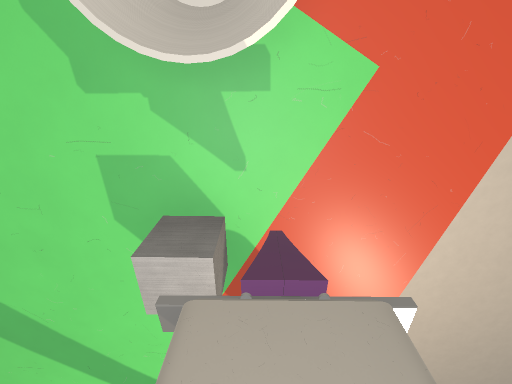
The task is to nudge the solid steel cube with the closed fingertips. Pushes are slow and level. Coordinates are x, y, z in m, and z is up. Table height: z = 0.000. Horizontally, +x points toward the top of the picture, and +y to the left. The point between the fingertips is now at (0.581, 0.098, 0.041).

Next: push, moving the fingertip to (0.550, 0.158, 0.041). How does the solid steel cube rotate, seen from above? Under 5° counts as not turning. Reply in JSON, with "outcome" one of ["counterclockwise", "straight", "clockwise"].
{"outcome": "straight"}
